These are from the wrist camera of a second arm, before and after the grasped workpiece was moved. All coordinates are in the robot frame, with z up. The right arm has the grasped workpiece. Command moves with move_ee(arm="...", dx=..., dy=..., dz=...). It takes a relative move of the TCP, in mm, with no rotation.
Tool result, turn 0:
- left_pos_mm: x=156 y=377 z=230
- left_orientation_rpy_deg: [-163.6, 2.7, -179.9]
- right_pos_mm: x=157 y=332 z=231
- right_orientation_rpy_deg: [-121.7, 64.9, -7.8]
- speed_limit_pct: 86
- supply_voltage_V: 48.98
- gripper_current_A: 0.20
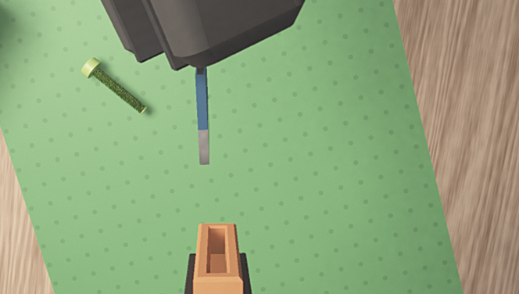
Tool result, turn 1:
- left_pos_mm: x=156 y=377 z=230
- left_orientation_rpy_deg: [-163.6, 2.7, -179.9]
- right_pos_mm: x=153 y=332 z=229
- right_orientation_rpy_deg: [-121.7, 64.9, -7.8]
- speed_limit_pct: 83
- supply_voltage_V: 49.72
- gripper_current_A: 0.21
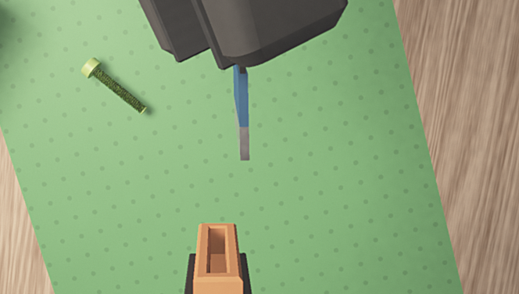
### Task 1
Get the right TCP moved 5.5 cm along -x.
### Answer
move_ee(arm="right", dx=-55, dy=0, dz=0)
